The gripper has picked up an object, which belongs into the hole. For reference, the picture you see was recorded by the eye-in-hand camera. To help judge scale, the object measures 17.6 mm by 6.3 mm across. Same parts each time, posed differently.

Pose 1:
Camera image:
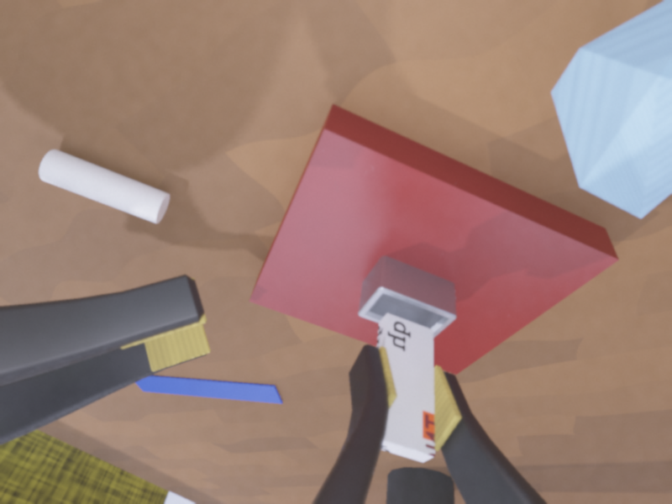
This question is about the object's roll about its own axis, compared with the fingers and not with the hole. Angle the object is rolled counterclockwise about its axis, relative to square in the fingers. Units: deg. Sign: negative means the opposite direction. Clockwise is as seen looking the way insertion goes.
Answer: 0
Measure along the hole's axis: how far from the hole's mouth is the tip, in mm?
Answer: 4 mm

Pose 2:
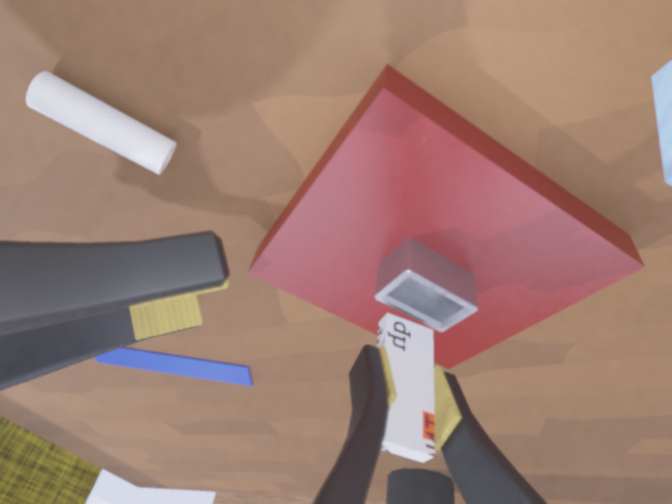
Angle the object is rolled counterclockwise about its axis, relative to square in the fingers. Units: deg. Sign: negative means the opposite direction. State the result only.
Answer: 0
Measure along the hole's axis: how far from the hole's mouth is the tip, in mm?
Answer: 3 mm

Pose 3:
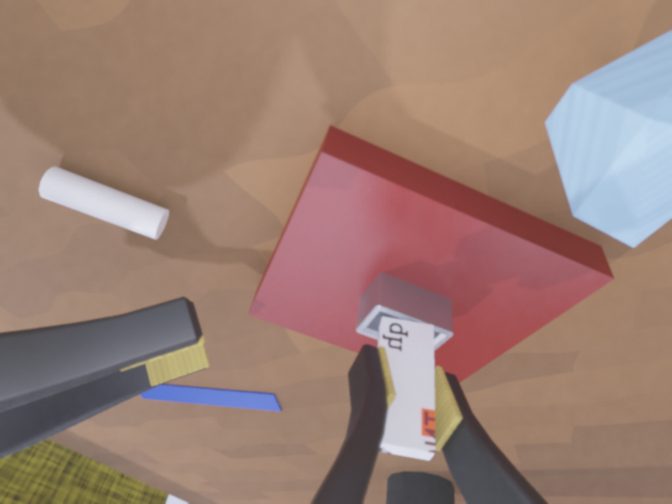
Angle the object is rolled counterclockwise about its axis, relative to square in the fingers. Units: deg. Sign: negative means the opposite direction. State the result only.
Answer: 17
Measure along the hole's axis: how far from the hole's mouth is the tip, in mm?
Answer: 0 mm

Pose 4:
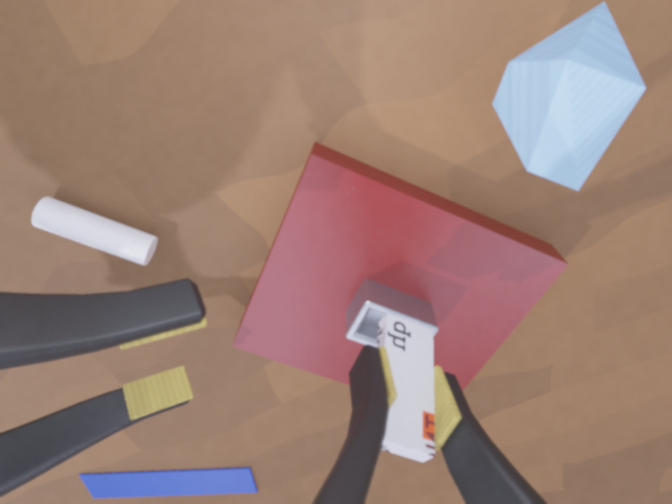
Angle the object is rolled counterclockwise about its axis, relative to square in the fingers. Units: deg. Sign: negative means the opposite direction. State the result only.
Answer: 0
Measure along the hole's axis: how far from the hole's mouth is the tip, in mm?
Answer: 6 mm

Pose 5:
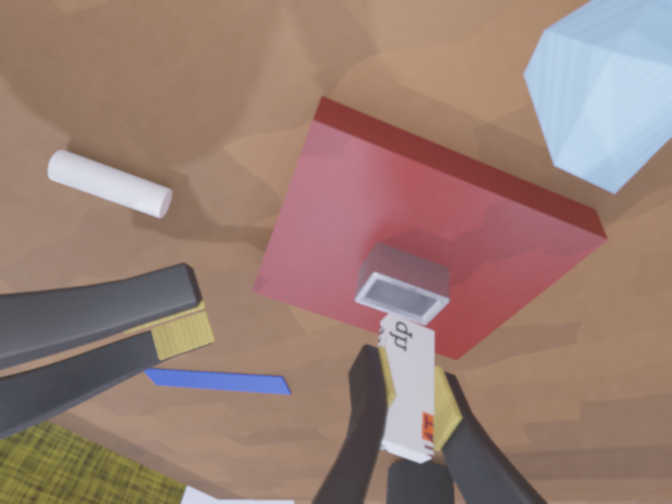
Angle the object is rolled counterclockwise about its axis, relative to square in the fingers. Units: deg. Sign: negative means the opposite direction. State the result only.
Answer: -2
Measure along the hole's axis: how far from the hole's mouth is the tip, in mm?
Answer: 10 mm

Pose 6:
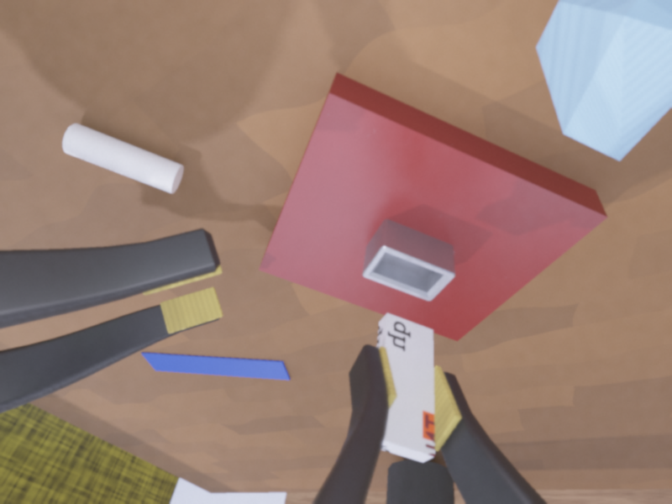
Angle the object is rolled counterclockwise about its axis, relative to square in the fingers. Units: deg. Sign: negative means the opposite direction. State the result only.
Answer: 0
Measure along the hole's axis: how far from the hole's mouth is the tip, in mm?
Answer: 20 mm

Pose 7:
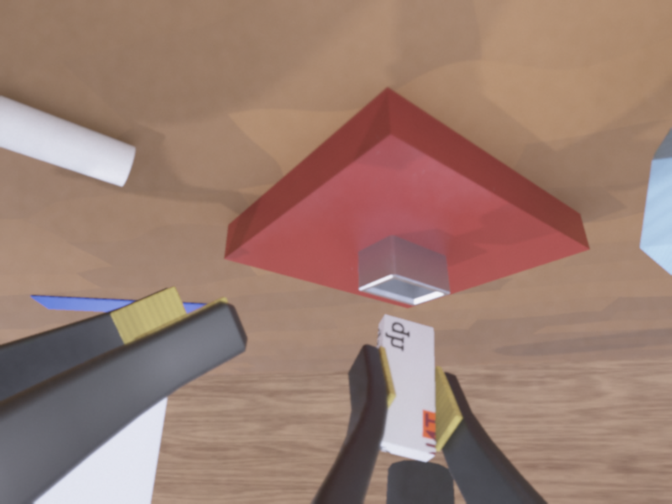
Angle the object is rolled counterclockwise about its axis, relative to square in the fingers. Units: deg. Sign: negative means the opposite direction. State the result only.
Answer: 7
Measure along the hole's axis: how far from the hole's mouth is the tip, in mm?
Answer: 13 mm

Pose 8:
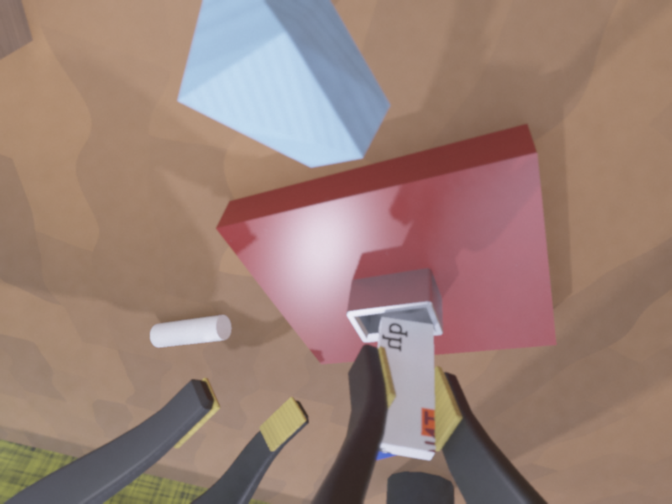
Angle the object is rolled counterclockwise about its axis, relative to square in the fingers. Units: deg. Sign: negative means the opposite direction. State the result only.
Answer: 19
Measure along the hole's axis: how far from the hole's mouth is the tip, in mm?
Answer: 0 mm
